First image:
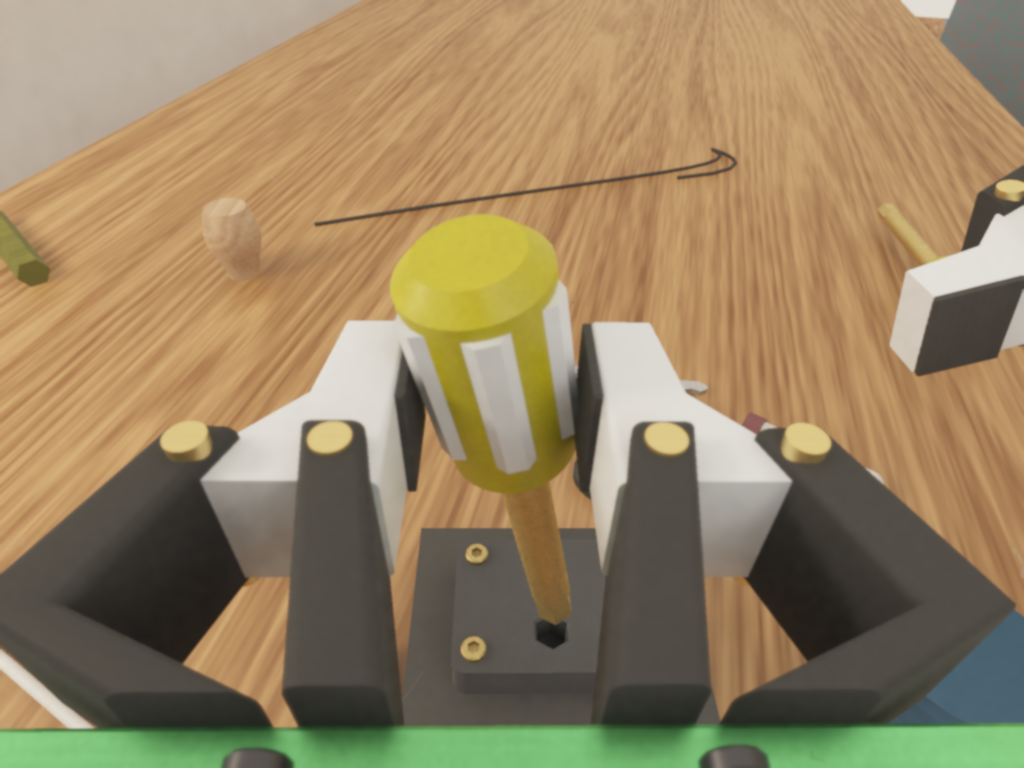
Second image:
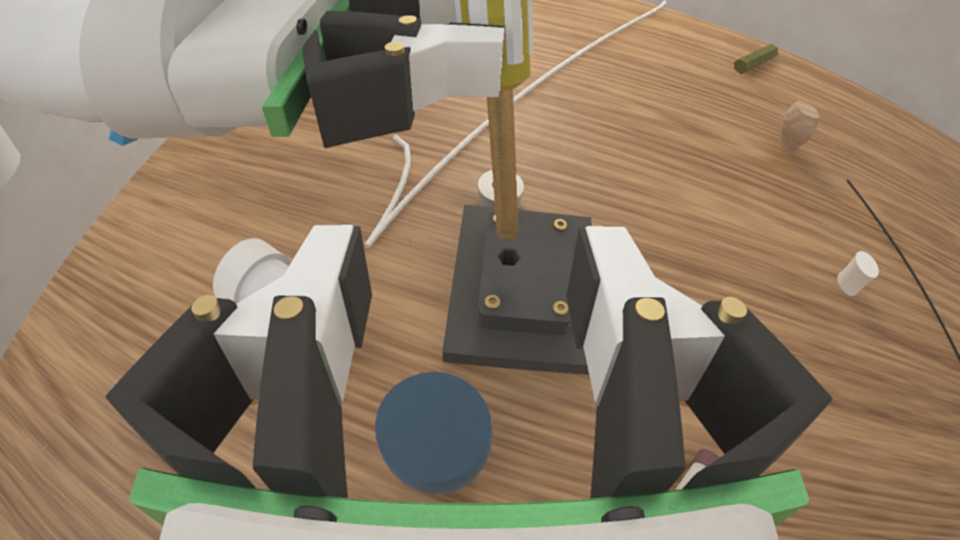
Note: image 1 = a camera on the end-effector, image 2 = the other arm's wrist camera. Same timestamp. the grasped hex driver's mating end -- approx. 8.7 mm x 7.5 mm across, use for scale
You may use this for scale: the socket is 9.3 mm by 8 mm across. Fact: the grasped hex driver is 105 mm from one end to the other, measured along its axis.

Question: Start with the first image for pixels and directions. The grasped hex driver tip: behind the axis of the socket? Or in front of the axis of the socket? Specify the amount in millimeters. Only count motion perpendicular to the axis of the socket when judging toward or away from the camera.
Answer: in front, 1.7 mm
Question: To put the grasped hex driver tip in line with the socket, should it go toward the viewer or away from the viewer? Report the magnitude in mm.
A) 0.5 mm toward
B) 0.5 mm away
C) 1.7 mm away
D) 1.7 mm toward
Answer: C
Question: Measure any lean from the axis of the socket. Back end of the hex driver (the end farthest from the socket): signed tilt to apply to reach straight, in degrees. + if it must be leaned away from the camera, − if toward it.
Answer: 9°
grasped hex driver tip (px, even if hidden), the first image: [555, 607]
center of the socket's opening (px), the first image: [552, 630]
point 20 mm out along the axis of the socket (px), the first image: [557, 588]
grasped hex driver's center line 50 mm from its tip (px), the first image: [528, 497]
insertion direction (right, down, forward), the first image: [-0.02, 0.75, 0.66]
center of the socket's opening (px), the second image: [509, 257]
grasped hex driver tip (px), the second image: [507, 235]
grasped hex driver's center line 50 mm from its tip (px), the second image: [501, 123]
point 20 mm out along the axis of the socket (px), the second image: [513, 226]
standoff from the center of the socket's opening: 14.2 mm
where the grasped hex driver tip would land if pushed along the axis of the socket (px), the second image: [505, 256]
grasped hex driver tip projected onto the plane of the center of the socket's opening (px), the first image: [551, 636]
